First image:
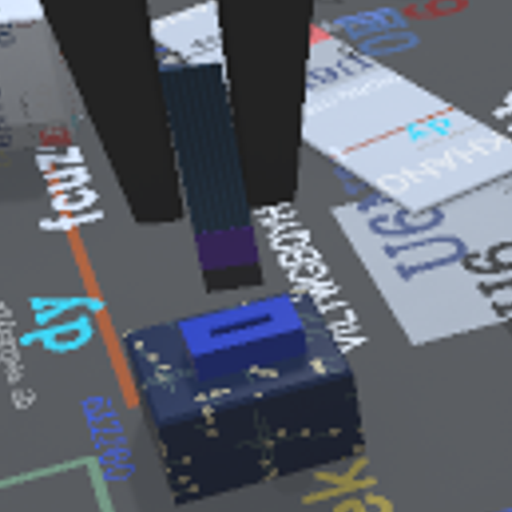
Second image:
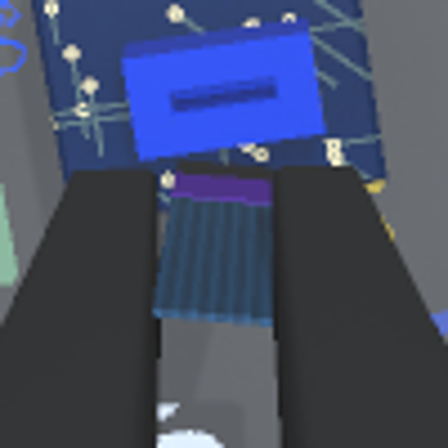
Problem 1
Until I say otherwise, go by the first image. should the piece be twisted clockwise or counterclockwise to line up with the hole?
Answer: counterclockwise
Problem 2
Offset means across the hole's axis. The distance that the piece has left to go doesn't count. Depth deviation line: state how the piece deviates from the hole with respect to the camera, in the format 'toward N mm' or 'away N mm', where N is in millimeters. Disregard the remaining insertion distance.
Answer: toward 3.7 mm
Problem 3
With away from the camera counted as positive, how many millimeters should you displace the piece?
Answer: 3.7 mm
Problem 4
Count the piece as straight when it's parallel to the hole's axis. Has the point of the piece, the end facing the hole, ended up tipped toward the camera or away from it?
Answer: Toward the camera
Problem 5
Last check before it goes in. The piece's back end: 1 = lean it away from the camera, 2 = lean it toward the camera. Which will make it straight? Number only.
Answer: 2
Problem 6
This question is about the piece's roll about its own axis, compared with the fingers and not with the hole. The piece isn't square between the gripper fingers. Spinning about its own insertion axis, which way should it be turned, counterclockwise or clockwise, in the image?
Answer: counterclockwise
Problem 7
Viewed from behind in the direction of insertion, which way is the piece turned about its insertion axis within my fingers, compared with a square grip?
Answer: Clockwise
